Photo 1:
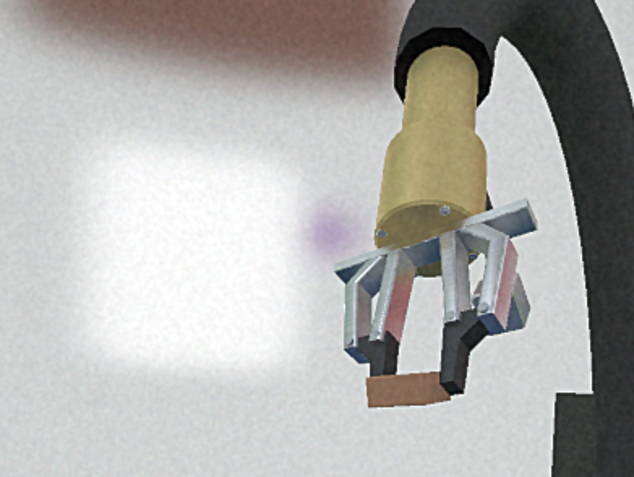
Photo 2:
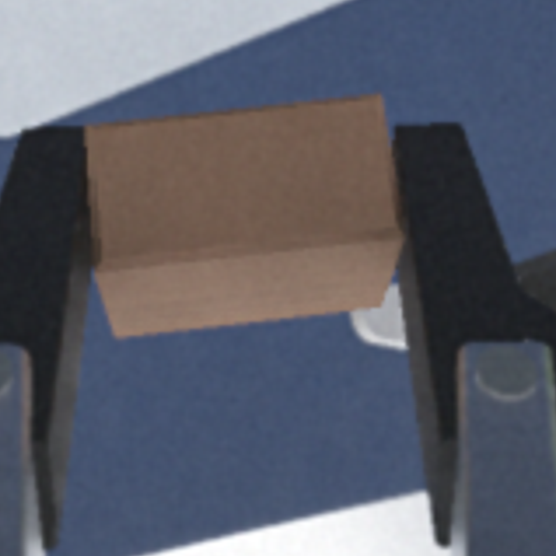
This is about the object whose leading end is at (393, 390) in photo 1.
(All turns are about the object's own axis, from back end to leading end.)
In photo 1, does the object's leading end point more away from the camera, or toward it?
Toward
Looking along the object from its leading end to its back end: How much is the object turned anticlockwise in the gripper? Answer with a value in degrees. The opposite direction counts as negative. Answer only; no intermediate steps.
-6
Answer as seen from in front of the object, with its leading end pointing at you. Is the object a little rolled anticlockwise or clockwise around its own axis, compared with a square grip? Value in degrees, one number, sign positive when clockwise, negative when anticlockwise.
6
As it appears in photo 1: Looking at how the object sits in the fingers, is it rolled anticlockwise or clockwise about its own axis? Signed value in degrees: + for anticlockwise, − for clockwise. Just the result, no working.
-6
